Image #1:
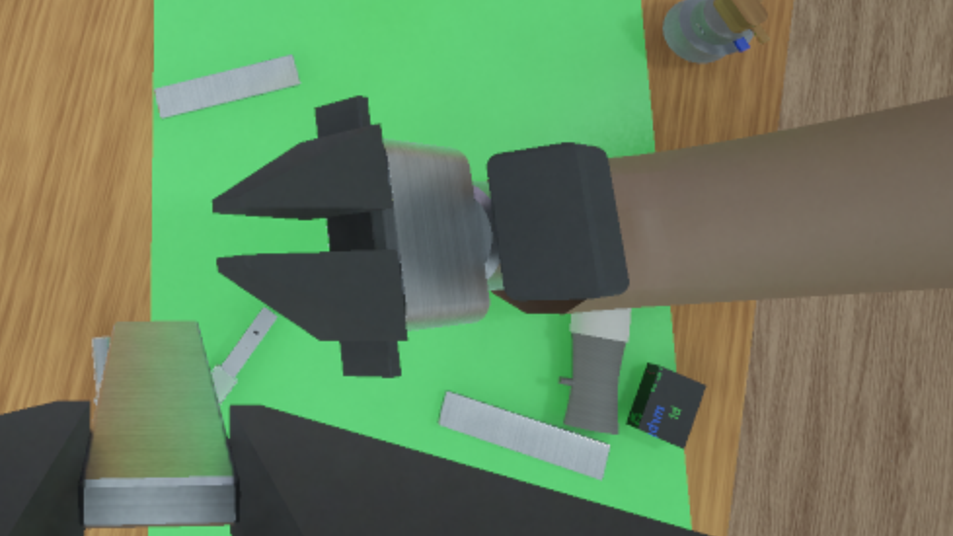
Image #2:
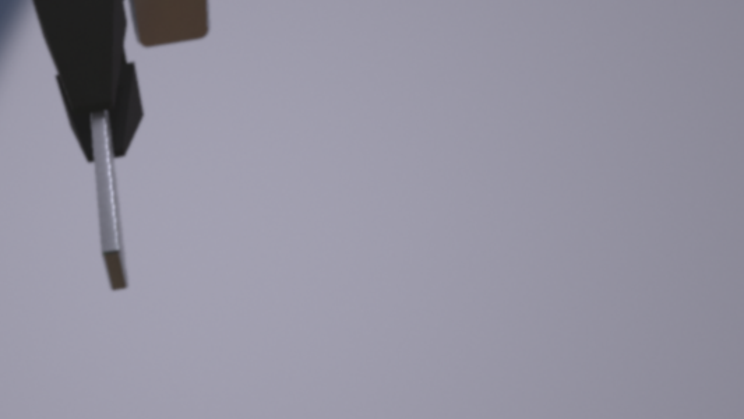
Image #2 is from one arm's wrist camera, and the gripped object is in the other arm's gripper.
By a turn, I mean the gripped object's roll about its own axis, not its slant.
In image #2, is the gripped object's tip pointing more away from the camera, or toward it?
toward

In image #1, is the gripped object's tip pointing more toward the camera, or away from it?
away

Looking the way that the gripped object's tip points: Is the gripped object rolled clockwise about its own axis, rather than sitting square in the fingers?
no

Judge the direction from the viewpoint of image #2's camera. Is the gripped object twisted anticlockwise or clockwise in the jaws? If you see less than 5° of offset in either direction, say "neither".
neither

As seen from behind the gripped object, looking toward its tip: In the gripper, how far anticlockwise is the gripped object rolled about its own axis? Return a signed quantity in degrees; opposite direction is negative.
2
